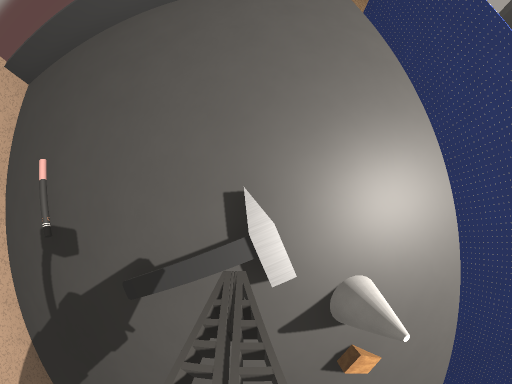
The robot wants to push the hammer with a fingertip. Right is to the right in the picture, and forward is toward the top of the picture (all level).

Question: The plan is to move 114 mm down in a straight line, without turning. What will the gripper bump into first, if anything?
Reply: The hammer
